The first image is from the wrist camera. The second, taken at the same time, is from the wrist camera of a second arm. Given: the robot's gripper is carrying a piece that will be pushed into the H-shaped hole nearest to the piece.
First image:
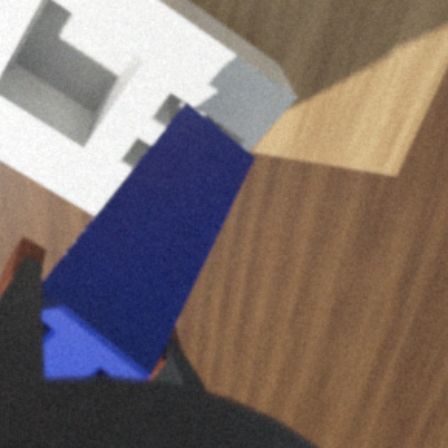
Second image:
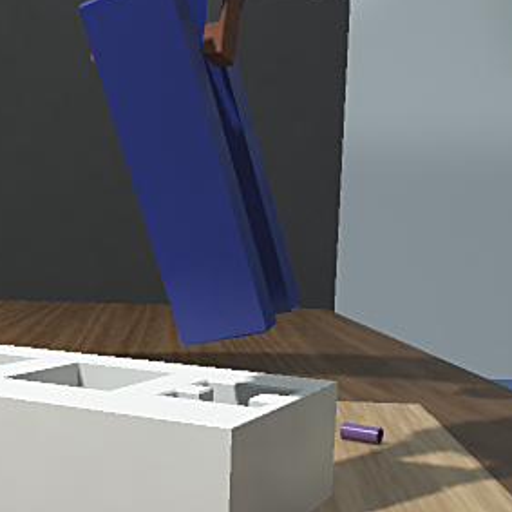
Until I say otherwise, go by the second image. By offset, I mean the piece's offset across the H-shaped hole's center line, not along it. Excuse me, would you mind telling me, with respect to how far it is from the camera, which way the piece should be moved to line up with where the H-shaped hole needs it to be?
Nearer the camera
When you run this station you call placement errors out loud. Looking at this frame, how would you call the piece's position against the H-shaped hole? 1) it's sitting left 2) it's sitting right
2
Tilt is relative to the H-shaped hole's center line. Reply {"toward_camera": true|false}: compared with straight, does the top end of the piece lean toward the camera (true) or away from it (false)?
{"toward_camera": true}
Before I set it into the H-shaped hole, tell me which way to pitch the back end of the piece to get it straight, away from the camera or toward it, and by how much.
Away from the camera by 6°
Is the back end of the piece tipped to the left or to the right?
left
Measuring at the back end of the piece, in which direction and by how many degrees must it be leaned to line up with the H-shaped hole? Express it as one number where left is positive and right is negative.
-18°
